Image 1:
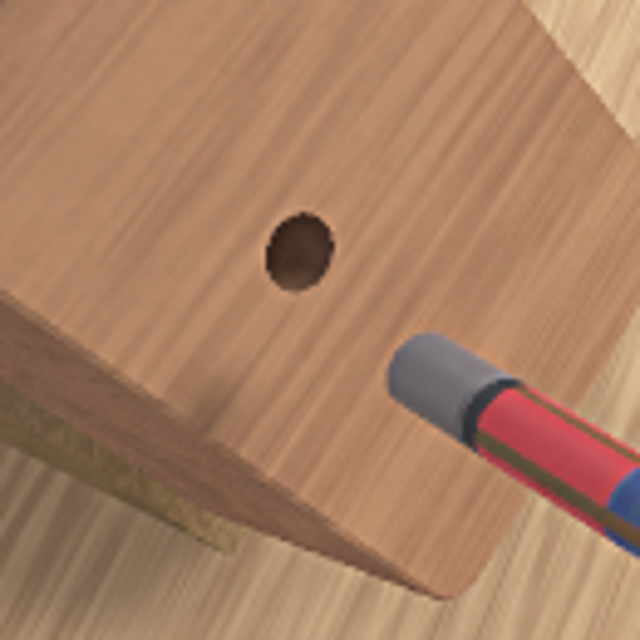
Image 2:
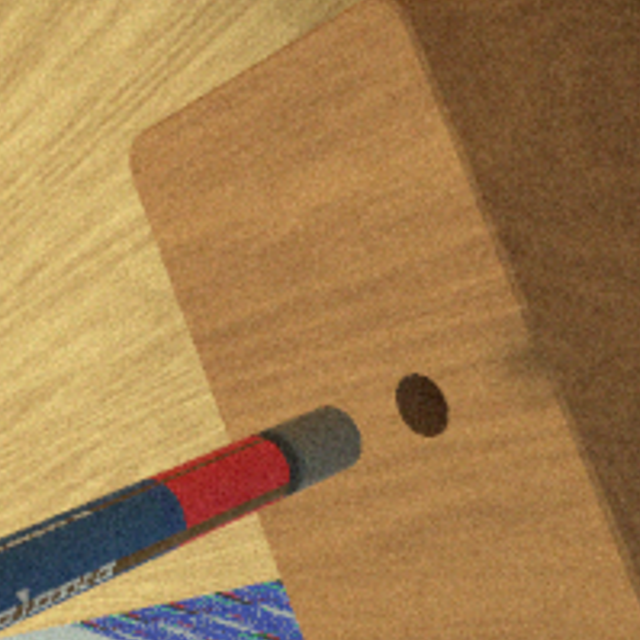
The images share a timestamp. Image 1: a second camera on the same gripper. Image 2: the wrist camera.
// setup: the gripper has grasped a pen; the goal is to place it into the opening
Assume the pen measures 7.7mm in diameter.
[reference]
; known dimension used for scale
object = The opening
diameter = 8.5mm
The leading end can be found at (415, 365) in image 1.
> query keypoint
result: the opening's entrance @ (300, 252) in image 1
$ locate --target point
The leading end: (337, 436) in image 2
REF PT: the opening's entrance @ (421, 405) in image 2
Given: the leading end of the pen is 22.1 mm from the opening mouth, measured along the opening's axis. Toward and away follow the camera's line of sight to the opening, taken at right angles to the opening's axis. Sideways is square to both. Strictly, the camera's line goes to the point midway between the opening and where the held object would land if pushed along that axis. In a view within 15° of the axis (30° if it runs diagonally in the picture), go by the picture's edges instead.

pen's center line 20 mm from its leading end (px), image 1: (545, 446)
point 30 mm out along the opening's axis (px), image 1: (508, 307)
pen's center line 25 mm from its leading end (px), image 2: (203, 494)
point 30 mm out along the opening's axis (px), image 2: (250, 476)
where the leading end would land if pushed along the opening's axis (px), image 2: (463, 384)
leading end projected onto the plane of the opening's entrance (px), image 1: (265, 321)
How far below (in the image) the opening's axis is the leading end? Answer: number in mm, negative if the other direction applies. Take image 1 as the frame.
7.8
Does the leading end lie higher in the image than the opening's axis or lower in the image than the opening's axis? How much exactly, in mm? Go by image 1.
7.8 mm lower
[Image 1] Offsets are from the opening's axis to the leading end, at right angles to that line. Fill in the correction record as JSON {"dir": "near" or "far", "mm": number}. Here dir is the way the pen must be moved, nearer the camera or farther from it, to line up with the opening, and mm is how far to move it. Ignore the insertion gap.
{"dir": "far", "mm": 1.4}
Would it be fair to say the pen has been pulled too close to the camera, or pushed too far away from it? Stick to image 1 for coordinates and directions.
pulled
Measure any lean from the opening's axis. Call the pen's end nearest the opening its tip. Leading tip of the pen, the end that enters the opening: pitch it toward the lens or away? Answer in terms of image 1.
Toward the lens
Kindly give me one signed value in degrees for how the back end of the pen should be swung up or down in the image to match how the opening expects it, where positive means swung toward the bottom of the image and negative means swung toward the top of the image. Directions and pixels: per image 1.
-10°
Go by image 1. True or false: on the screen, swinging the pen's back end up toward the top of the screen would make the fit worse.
False
